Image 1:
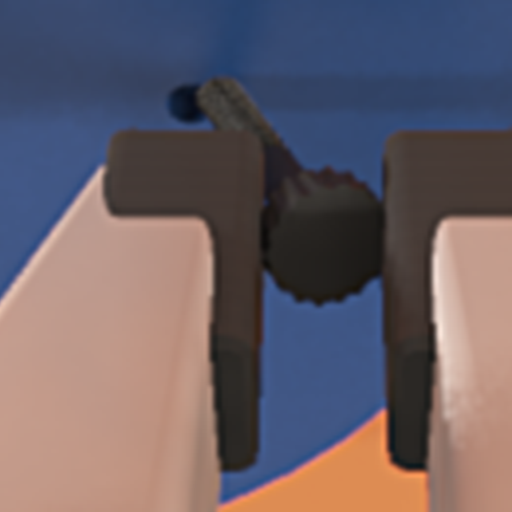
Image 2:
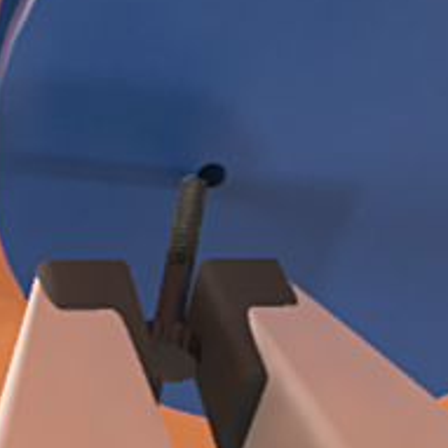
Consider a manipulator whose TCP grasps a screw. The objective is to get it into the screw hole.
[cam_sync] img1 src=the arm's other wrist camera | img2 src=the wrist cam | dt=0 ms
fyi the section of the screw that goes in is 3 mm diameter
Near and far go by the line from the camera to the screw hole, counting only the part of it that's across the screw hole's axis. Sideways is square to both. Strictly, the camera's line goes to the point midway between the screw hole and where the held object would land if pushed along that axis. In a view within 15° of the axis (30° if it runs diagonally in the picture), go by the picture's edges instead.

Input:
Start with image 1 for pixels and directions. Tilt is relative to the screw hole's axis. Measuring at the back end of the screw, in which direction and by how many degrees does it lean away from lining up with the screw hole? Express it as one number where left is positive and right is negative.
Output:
-14°
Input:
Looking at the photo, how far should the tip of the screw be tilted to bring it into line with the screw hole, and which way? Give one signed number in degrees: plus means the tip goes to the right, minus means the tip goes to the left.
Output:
14°
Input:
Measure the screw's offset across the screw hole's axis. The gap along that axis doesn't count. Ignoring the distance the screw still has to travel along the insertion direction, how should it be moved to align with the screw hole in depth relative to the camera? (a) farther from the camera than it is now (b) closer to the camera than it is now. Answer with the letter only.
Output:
a
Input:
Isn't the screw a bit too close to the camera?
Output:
Yes
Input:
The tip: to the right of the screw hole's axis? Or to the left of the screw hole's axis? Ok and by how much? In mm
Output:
1.9 mm right
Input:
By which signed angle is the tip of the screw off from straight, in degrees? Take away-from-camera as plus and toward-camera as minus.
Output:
+13°
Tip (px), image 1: (219, 96)
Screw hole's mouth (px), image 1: (190, 104)
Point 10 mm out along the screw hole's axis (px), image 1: (192, 201)
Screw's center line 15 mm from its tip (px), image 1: (290, 191)
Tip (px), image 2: (193, 185)
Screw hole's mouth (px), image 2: (211, 175)
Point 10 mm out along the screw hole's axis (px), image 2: (230, 237)
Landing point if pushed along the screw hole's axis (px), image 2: (192, 182)
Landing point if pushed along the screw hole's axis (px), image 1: (219, 90)
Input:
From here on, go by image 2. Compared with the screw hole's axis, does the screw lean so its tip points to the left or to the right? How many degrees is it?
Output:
19° right
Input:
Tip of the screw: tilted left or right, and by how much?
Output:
Right by 19°
